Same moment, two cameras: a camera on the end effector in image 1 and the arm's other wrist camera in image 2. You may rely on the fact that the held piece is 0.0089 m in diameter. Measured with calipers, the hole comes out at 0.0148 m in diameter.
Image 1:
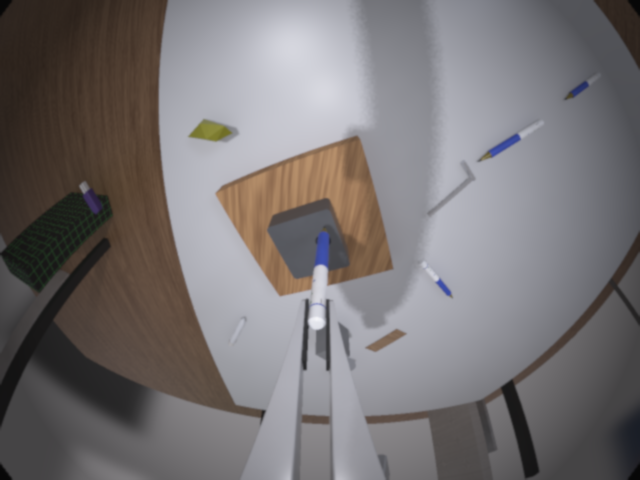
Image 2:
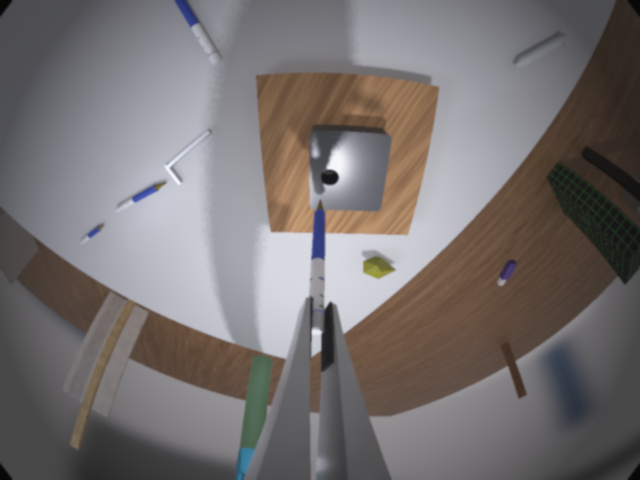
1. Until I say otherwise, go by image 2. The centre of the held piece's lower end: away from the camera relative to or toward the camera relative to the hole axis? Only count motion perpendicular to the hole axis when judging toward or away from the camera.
away
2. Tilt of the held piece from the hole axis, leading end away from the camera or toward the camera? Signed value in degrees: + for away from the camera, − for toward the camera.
-7
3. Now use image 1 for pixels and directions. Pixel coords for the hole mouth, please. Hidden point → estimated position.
(323, 241)
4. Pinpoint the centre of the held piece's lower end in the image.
(324, 226)
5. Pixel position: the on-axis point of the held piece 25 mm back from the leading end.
(323, 240)
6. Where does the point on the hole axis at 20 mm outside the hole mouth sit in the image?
(323, 254)
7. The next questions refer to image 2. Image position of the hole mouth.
(330, 177)
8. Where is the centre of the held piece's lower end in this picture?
(320, 199)
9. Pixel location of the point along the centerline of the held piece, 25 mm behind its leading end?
(319, 220)
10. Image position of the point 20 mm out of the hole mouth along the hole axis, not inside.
(330, 188)
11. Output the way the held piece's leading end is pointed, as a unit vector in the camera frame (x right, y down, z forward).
[0.02, -0.72, 0.70]
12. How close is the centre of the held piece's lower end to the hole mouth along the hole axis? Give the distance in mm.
5.4 mm
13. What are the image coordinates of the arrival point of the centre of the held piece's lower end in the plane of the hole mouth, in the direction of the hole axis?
(320, 196)
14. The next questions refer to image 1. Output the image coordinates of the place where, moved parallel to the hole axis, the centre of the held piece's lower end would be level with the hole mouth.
(324, 223)
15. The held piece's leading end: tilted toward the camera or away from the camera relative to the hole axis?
away
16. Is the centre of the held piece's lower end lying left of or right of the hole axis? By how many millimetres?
0.9 mm right
